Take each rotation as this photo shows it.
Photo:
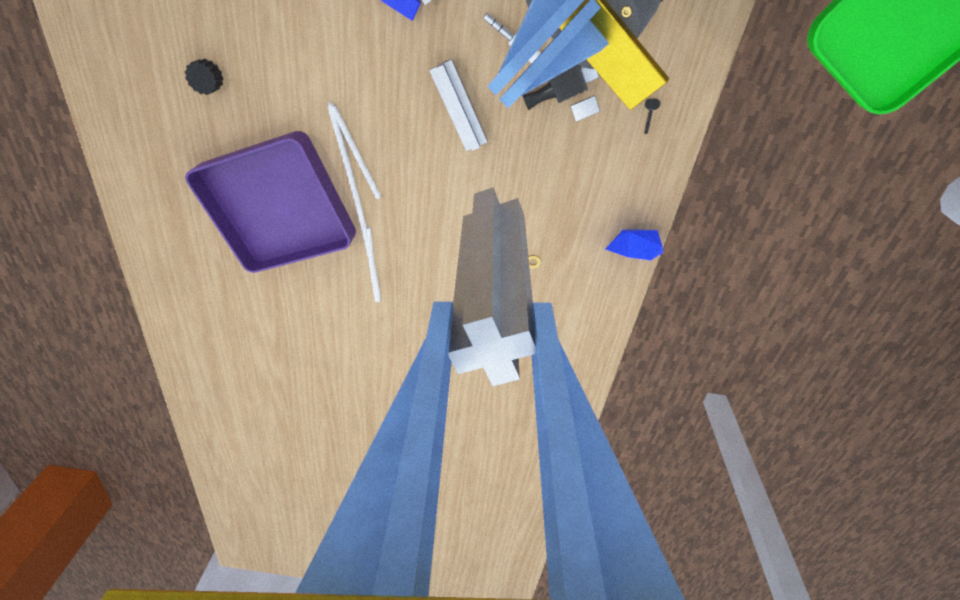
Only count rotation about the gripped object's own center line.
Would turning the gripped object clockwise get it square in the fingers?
yes
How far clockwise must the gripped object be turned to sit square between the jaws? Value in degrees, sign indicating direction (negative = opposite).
20
